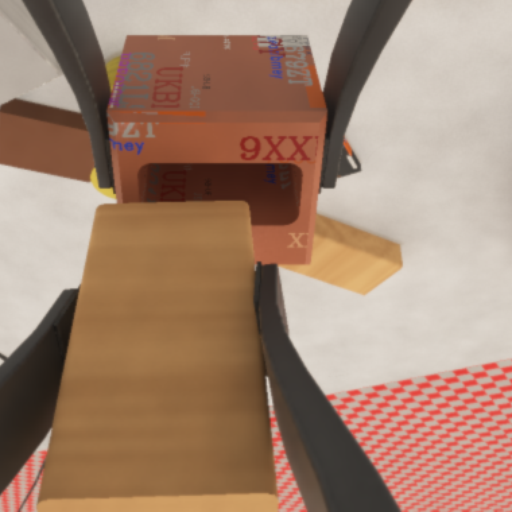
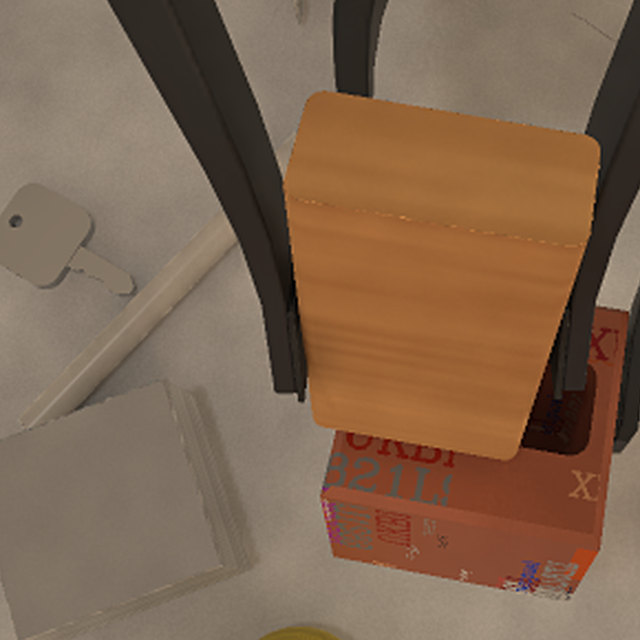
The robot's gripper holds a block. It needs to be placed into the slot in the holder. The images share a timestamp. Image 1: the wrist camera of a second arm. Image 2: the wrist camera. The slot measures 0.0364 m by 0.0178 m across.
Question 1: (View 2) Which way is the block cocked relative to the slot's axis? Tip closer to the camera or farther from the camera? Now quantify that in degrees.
Closer, 1°
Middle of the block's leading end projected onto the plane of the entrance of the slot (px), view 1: x=174, y=215
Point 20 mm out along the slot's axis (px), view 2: x=496, y=339
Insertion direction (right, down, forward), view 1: [0.00, -0.58, 0.82]
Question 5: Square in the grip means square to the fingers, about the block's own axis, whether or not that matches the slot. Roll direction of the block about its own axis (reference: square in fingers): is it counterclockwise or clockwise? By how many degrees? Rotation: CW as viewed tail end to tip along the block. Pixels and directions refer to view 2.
Clockwise, 11°
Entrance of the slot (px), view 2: x=486, y=391
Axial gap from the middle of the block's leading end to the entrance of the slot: 4.6 mm
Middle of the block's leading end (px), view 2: x=420, y=401
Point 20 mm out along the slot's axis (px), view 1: x=220, y=256
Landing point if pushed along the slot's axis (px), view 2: x=420, y=411
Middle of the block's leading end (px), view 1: x=173, y=228
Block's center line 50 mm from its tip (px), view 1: x=164, y=425
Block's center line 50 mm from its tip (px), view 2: x=436, y=242
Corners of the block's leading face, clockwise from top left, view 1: x=94, y=203, x=249, y=200, x=248, y=251, x=102, y=255
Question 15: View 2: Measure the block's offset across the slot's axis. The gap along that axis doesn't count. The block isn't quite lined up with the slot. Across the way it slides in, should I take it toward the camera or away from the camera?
away
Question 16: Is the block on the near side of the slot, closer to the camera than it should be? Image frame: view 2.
Yes
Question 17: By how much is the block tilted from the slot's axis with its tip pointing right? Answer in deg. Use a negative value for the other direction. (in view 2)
-1
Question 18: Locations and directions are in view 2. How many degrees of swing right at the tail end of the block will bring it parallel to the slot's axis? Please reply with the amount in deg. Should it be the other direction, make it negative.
-1
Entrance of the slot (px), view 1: x=220, y=195
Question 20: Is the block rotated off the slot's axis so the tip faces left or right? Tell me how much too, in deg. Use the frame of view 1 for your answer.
Left, 1°
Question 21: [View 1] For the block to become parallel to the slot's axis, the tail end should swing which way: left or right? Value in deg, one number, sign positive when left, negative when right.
1
